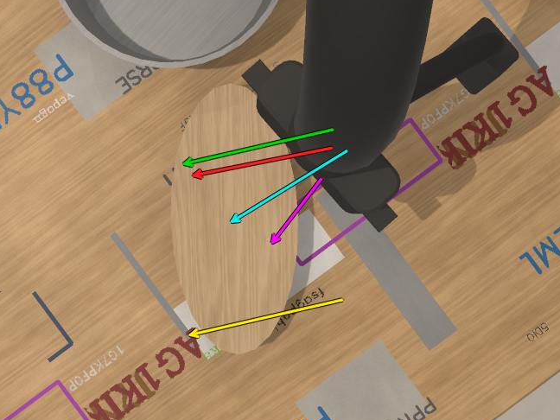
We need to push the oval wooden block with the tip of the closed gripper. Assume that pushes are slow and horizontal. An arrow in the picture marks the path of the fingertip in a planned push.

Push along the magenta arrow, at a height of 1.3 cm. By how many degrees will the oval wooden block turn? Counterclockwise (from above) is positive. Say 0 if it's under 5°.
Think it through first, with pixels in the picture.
The push goes from [321, 179] to [272, 242].
In the picture, it goes mostly down.
The center of mass is at [234, 218].
The push's line passes right of the center of mass.
Pushing down, right of the center of mass, turns it clockwise.
Answer: -16
